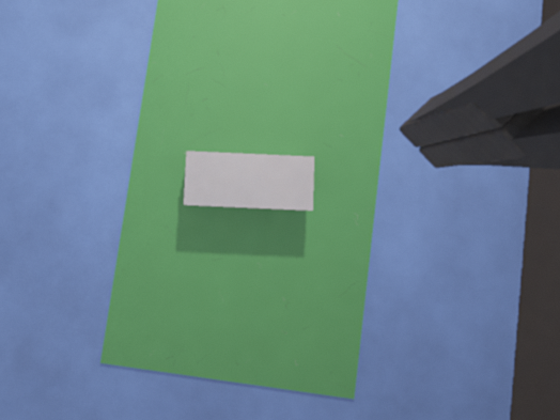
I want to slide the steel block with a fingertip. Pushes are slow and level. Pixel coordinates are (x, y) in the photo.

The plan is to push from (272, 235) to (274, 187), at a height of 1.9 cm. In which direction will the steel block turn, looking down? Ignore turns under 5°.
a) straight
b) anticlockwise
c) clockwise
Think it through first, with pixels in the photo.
In the photo, it goes mostly up.
The center of mass is at (248, 181).
The push's line passes right of the center of mass.
Pushing up, right of the center of mass, turns it counterclockwise.
Answer: b
